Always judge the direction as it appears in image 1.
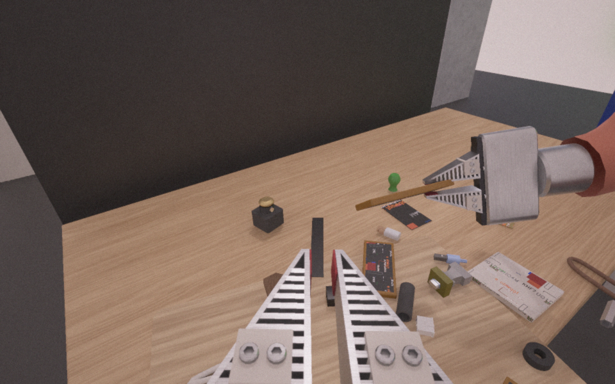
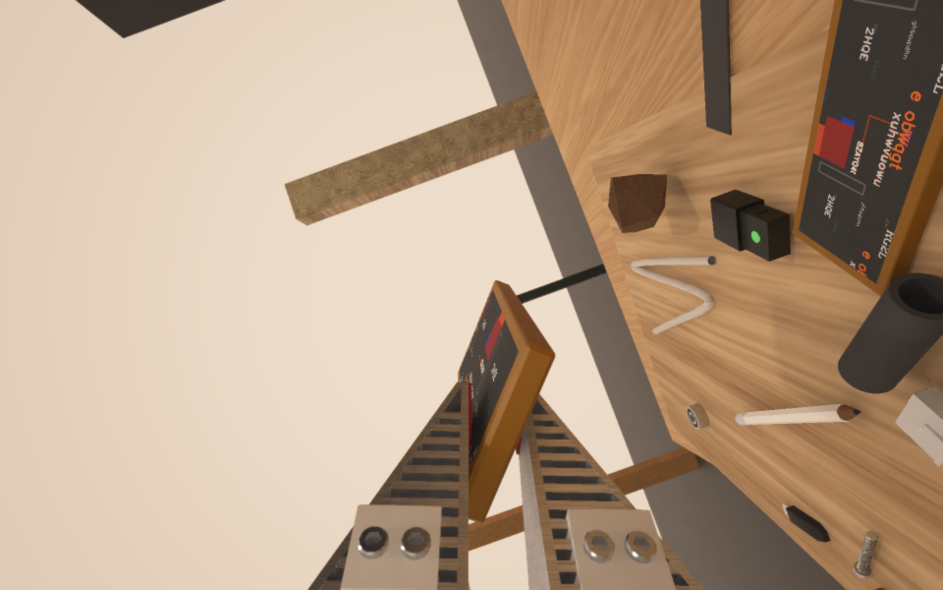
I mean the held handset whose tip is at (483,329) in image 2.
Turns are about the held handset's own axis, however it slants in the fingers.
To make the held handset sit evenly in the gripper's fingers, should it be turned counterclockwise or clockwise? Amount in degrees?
20 degrees clockwise

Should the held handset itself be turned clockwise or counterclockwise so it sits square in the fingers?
clockwise
